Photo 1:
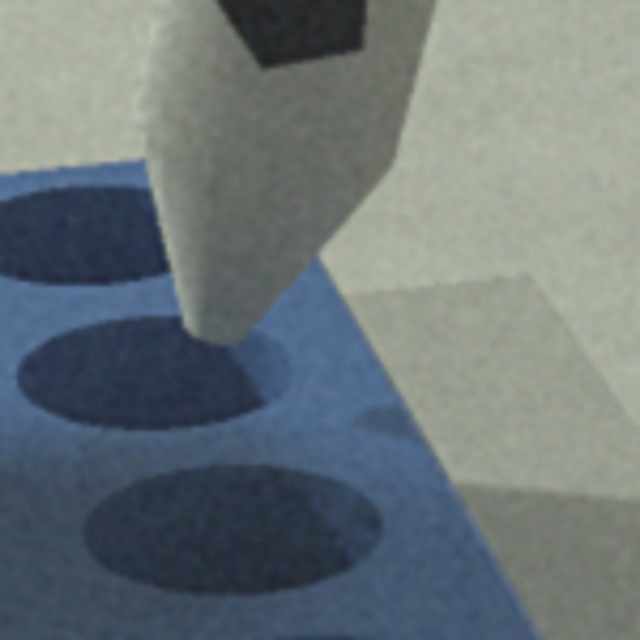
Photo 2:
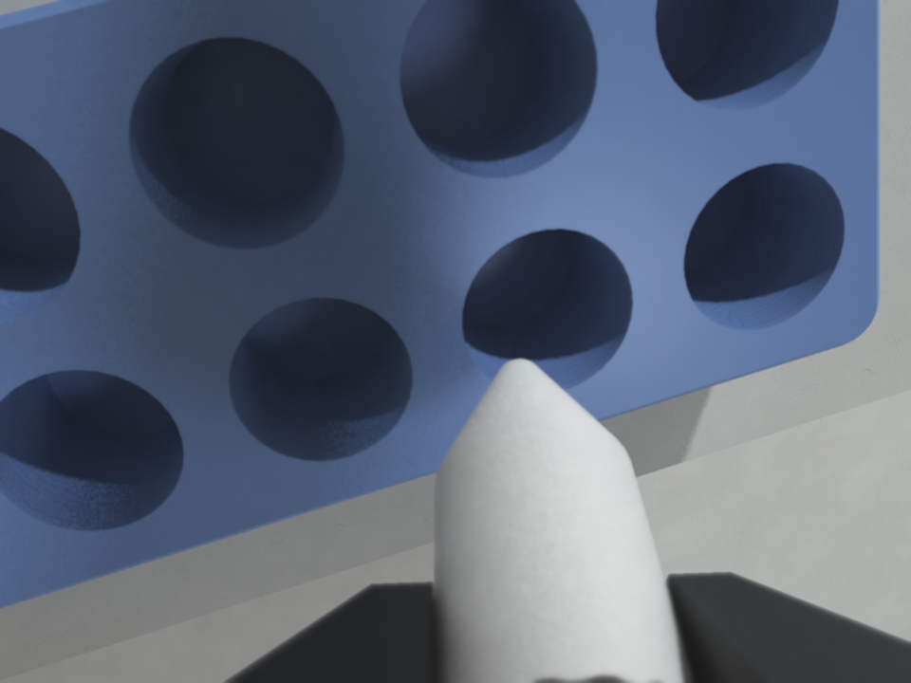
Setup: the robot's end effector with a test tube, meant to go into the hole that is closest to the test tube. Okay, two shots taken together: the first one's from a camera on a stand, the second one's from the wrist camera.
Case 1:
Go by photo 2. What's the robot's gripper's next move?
Tilt the test tube's tail end 9.3° right and 13.0° up in the image, pivoting on its tip. Shift the test tube 6.9 mm right and 6.4 mm up in the image. Then slide it straight in.
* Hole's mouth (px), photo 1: (156, 371)
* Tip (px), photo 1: (216, 326)
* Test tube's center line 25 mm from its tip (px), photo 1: (269, 109)
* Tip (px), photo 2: (518, 375)
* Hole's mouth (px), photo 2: (548, 315)
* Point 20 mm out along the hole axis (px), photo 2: (591, 367)
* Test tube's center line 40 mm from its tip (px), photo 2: (549, 600)
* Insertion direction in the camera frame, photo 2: [-0.19, -0.39, 0.90]
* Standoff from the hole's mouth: 7.9 mm
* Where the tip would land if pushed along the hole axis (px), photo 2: (505, 354)
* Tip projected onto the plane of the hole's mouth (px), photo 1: (217, 399)
